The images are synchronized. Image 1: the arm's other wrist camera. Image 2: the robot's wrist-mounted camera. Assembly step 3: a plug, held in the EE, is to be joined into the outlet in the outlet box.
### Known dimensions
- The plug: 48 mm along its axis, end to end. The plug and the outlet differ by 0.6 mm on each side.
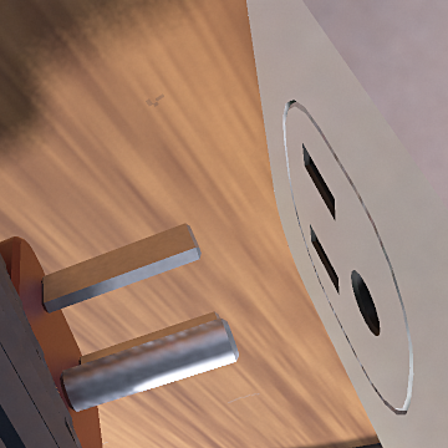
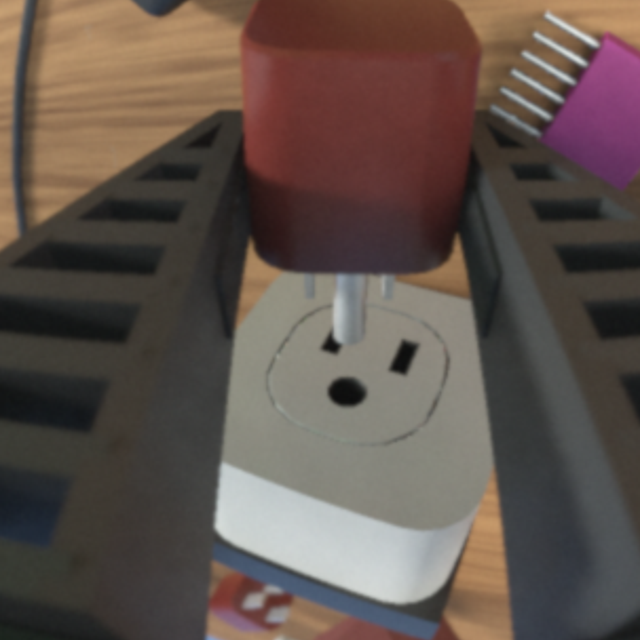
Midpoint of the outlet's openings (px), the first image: (340, 258)
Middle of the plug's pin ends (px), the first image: (220, 308)
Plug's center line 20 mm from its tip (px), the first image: (49, 366)
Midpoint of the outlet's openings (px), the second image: (360, 367)
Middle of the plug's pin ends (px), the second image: (348, 309)
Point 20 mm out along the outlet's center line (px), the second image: (365, 282)
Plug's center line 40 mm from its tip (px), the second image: (358, 77)
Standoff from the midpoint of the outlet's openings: 12.4 mm
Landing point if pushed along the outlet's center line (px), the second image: (346, 359)
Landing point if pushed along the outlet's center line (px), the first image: (338, 268)
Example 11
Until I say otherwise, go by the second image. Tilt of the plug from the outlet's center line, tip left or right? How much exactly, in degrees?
0 degrees
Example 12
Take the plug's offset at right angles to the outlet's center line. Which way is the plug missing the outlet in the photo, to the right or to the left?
It's missing it to the left.
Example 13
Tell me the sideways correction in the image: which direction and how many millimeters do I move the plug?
Right, 2.4 mm
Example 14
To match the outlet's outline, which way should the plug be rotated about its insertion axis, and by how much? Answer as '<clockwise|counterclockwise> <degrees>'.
clockwise 22
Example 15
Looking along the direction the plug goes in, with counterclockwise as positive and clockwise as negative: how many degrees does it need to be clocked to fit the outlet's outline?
-22°
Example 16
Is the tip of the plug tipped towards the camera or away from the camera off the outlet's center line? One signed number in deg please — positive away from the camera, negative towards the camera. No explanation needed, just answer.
0
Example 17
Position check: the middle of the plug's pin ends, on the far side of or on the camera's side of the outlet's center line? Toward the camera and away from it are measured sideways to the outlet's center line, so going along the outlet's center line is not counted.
Far side
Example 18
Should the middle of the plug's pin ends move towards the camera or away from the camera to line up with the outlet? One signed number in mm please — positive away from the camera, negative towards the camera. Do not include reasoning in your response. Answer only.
-1.7
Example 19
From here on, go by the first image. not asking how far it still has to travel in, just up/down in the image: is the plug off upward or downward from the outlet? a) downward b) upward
a
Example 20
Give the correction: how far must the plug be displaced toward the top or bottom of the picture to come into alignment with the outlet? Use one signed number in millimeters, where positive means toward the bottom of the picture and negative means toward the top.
-0.9 mm
